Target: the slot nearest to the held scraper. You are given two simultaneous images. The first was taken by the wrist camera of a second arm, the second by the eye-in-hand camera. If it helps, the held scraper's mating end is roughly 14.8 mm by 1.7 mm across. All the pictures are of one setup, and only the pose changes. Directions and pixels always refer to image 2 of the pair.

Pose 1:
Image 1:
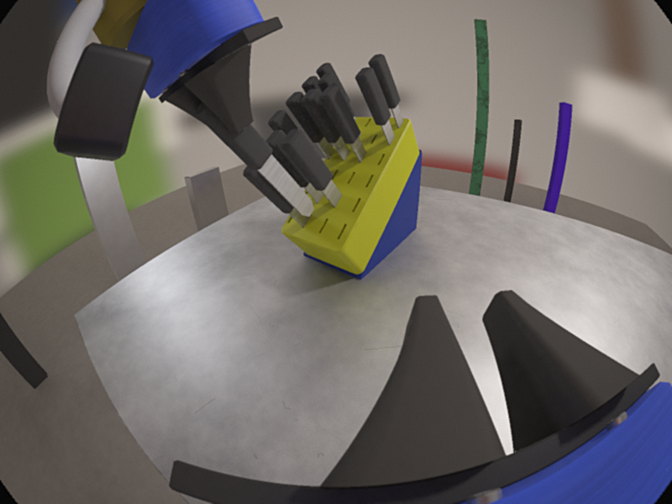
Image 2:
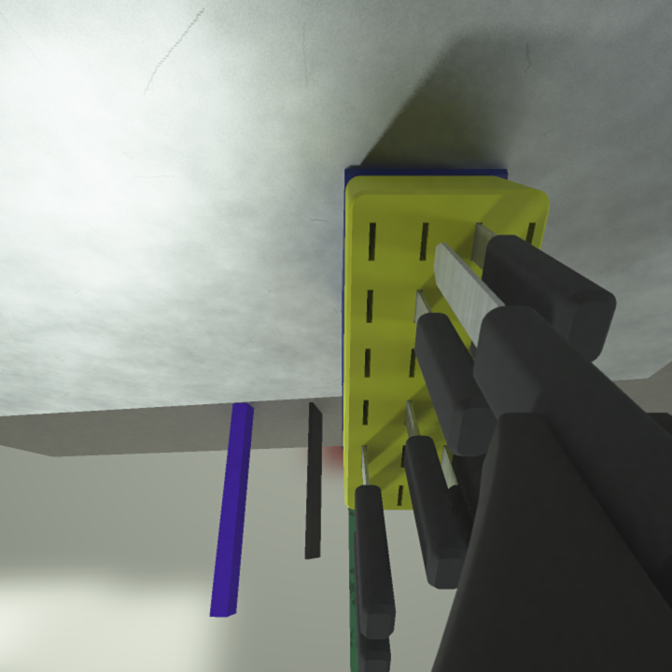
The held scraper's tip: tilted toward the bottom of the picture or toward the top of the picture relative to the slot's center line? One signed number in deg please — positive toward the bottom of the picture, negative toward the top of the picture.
0
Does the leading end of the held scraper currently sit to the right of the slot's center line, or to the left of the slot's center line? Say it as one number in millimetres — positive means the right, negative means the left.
0
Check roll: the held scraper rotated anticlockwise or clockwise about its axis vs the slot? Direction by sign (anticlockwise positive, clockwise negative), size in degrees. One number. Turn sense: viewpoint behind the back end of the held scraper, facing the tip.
0
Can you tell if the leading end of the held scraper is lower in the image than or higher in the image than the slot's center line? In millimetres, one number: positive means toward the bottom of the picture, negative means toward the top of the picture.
0
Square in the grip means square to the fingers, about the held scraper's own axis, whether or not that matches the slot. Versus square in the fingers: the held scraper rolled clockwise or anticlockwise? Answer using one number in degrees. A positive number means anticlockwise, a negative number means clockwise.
0
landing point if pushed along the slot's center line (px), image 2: [424, 242]
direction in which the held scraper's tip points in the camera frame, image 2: [0.00, -0.45, 0.90]
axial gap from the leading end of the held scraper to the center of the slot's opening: 23 mm

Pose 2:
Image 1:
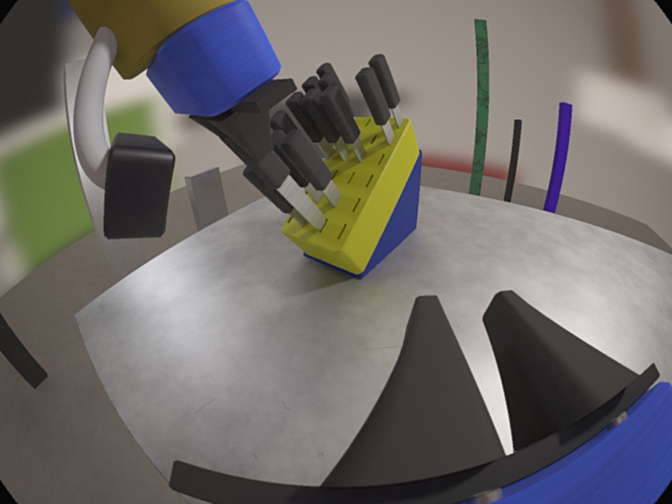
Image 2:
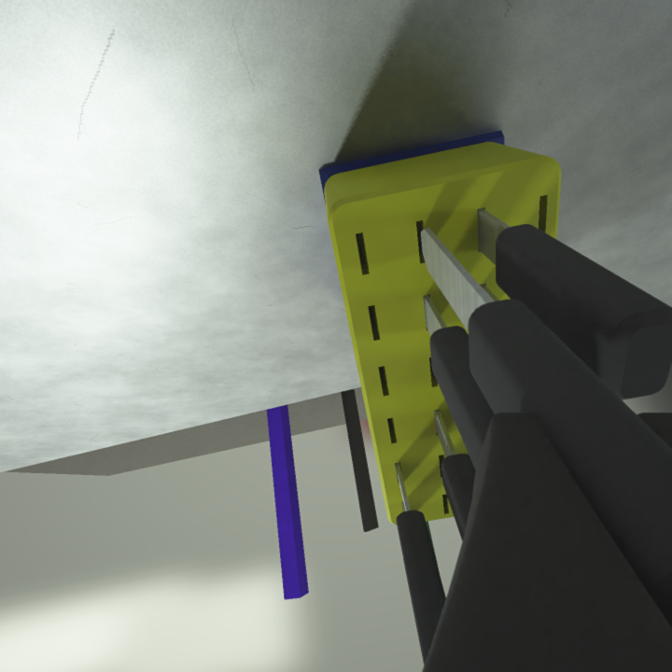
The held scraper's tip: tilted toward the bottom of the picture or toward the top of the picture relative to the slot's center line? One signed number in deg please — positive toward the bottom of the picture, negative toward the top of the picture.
0
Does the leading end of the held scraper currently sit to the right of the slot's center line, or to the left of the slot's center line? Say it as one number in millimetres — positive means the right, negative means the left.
0
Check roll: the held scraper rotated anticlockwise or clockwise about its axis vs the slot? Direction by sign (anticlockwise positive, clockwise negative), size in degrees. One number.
0
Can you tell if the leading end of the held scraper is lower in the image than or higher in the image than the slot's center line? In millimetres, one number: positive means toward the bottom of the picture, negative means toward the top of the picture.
0
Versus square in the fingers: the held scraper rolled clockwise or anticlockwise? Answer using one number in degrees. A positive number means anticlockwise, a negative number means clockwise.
11
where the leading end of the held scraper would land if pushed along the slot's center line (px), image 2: [422, 242]
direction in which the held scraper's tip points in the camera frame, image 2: [-0.05, -0.50, 0.87]
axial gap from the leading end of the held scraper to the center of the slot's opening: 0 mm

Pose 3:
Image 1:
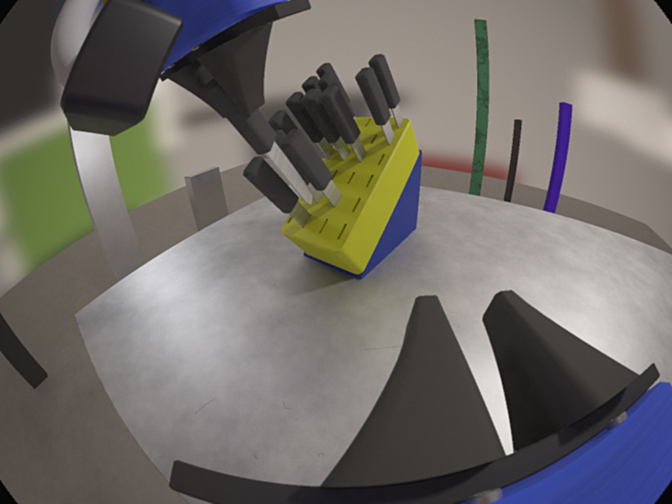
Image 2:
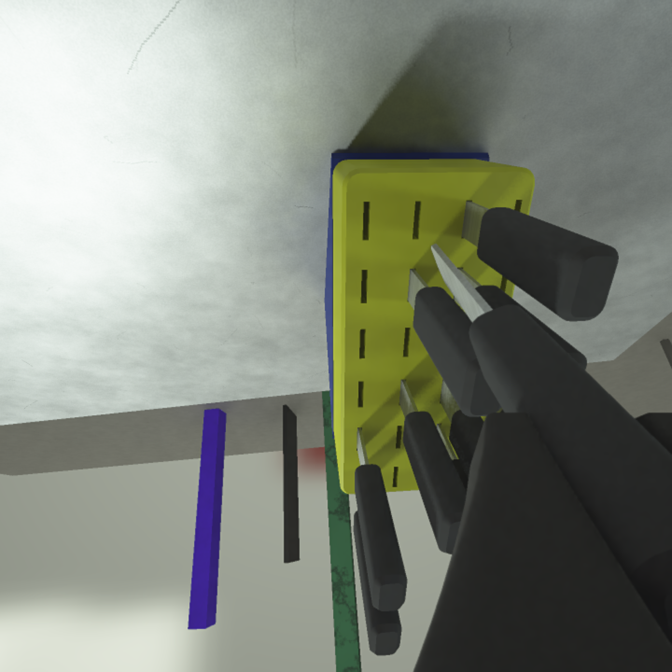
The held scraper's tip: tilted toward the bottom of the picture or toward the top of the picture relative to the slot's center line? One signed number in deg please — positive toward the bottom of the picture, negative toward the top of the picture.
0
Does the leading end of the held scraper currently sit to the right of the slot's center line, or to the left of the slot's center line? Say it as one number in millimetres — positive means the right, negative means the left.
0
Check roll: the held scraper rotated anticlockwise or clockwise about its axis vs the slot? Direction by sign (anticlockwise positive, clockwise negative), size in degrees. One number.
25
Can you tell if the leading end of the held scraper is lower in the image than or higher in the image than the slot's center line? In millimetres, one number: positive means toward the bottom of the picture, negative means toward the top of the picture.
7
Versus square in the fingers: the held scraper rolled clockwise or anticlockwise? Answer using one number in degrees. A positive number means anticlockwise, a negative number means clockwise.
25
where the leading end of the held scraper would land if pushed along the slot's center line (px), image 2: [415, 238]
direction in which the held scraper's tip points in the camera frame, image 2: [0.00, -0.45, 0.90]
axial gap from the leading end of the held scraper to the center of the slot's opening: 30 mm

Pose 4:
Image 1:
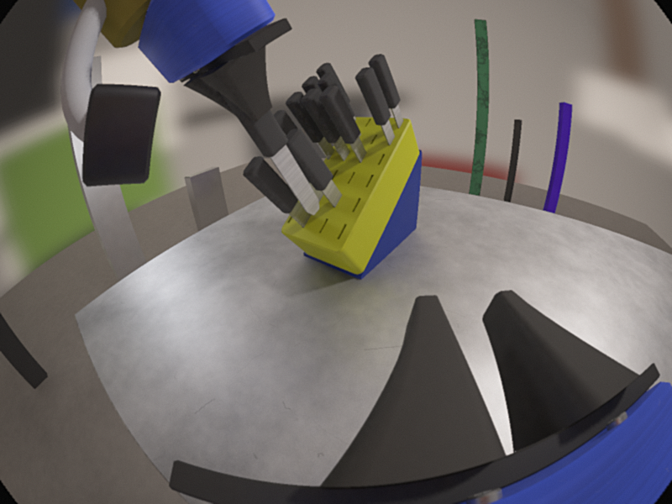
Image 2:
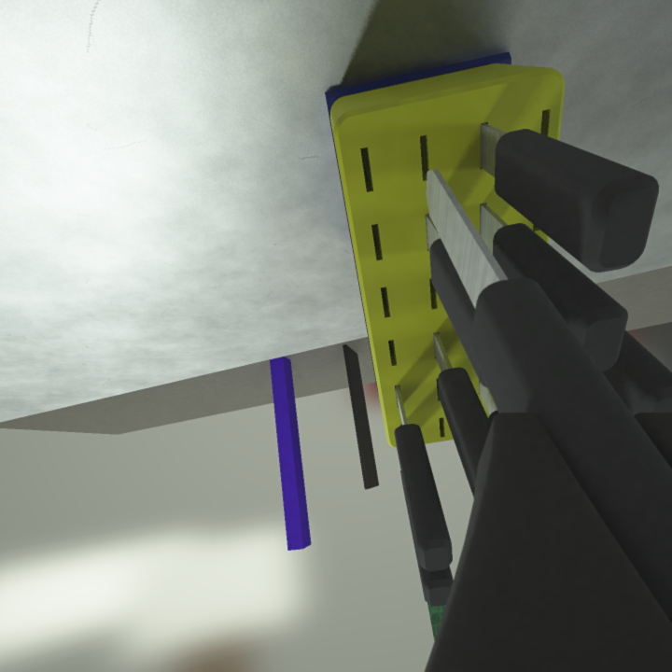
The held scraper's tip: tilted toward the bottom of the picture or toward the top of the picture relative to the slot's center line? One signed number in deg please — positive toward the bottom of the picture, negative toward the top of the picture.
-8
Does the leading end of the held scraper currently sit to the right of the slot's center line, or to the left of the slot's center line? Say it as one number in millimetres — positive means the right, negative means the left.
-3
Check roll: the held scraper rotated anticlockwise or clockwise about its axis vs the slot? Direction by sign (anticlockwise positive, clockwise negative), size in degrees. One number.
-5
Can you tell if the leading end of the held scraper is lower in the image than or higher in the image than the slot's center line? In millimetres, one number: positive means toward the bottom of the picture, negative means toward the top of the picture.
3
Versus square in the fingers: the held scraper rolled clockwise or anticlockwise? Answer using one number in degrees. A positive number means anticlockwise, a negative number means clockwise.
5
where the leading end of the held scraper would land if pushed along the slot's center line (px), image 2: [415, 167]
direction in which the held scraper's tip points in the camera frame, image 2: [-0.06, -0.67, 0.74]
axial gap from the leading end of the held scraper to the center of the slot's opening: 22 mm
